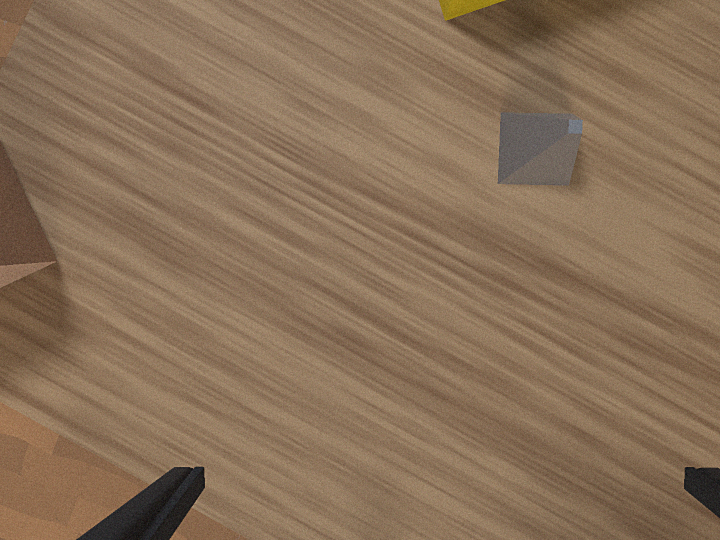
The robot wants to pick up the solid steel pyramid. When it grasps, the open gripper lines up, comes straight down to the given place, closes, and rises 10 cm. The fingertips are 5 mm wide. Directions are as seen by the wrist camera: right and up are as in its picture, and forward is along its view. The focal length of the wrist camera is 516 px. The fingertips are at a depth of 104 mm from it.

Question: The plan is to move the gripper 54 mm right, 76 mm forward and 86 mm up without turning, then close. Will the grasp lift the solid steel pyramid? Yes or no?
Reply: Yes

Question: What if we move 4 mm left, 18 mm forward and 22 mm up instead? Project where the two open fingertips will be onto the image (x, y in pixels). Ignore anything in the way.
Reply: (211, 356) and (617, 353)

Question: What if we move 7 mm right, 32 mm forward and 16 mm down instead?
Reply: (266, 487) and (630, 488)

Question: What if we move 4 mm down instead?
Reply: (205, 495) and (682, 497)

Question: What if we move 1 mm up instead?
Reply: (205, 472) and (682, 473)
